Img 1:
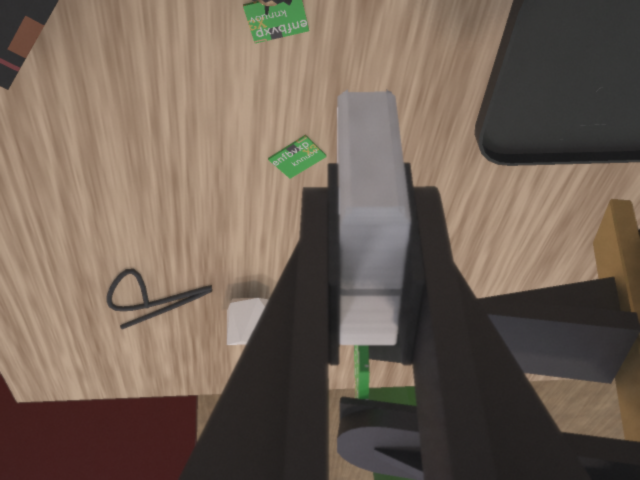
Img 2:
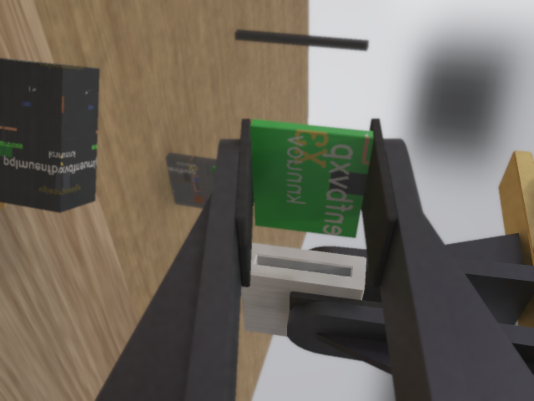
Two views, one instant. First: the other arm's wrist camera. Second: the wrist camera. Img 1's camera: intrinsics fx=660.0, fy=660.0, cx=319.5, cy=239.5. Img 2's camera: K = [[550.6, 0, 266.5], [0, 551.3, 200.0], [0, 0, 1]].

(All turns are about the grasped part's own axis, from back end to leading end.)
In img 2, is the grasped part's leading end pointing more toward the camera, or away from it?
away
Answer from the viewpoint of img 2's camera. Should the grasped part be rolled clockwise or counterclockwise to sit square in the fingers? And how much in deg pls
counterclockwise, 9 degrees
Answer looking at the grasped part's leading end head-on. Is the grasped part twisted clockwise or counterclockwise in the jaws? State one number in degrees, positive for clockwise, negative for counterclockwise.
-9
